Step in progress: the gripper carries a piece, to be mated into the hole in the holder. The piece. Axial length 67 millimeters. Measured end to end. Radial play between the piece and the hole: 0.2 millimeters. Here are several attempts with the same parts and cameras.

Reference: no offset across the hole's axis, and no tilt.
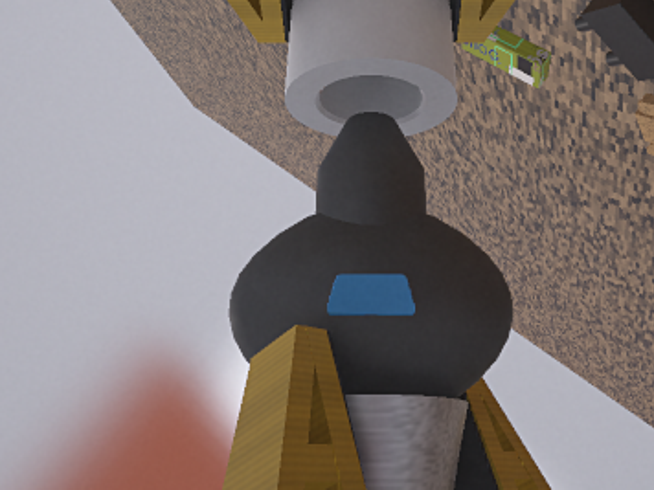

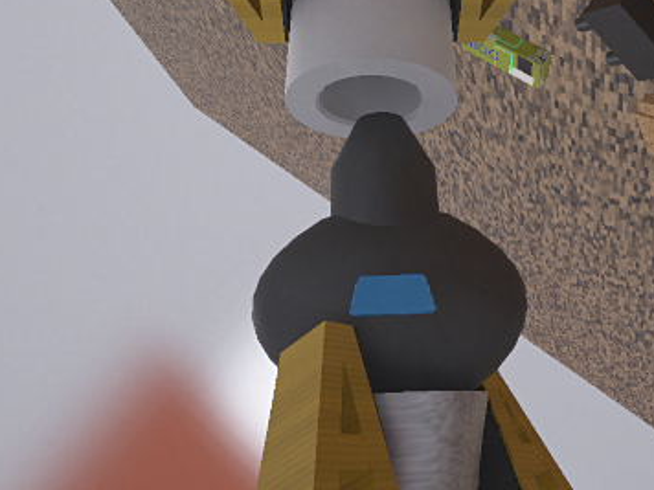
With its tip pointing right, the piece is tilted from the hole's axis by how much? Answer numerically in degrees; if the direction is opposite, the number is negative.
-2
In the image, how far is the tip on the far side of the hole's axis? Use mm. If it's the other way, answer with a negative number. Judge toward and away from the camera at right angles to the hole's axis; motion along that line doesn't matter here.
1.3
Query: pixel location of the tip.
(380, 122)
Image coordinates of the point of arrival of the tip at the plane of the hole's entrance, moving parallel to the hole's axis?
(379, 107)

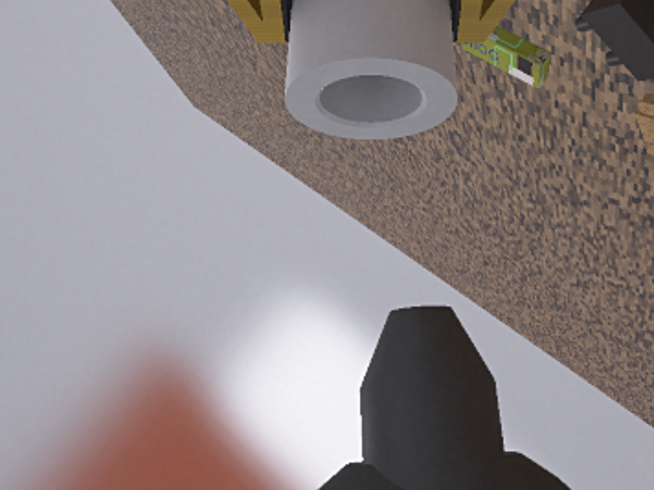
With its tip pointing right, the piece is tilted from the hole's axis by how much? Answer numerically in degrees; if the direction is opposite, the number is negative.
-3
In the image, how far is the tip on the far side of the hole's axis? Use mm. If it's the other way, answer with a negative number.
-5.3
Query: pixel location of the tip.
(420, 310)
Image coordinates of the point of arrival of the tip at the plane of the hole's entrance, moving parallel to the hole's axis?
(411, 84)

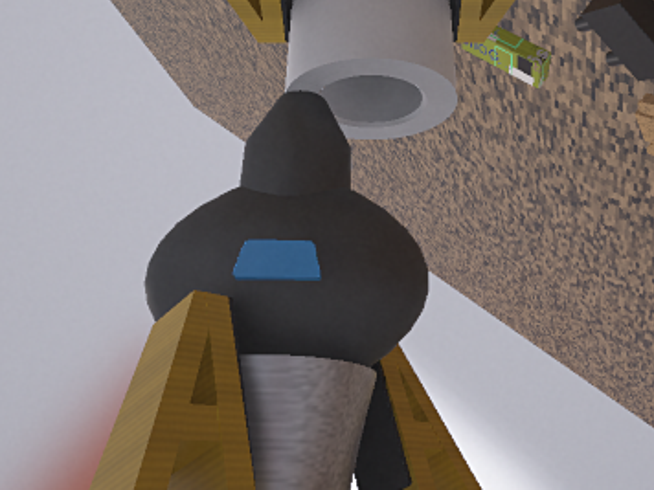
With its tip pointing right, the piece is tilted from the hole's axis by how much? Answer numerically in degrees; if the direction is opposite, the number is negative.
1
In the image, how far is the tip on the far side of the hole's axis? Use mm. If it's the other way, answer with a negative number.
0.0
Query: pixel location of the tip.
(302, 103)
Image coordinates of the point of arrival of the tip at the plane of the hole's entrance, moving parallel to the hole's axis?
(302, 101)

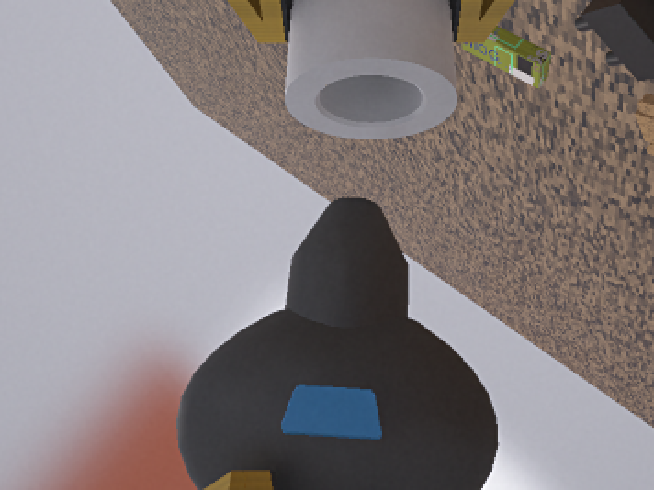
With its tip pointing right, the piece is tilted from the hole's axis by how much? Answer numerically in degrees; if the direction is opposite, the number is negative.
4
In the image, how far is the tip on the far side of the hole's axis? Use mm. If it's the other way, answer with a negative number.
-0.3
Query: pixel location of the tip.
(354, 209)
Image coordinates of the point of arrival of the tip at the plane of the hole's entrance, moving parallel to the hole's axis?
(356, 102)

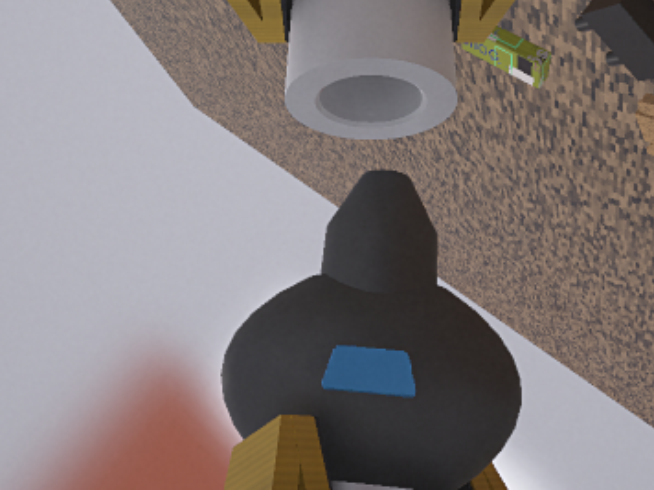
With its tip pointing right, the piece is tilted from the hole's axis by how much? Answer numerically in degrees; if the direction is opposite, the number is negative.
5
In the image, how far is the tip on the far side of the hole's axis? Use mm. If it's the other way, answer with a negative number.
1.2
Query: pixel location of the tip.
(386, 180)
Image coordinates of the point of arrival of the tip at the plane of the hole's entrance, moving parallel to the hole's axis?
(385, 107)

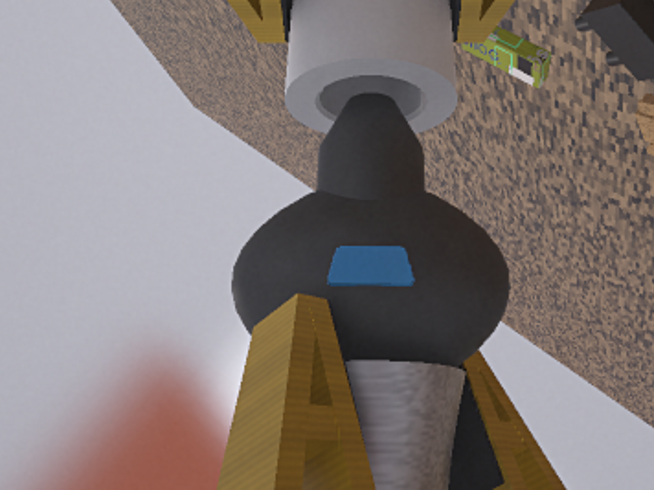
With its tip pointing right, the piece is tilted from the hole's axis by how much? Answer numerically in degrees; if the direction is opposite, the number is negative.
0
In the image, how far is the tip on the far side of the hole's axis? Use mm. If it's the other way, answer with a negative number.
0.0
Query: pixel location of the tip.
(371, 104)
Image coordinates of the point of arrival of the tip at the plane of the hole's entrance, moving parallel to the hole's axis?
(371, 103)

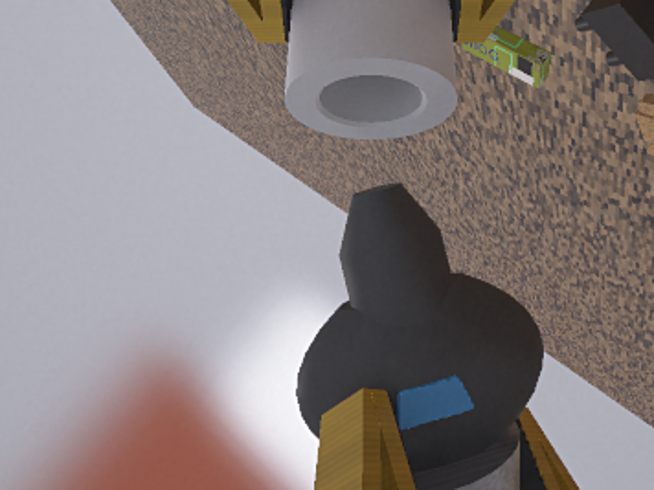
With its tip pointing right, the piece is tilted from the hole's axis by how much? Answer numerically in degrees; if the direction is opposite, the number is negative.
-14
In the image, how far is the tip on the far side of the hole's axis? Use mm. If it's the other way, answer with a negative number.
4.4
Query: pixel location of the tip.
(376, 188)
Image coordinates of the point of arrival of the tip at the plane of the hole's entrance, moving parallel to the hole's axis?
(376, 117)
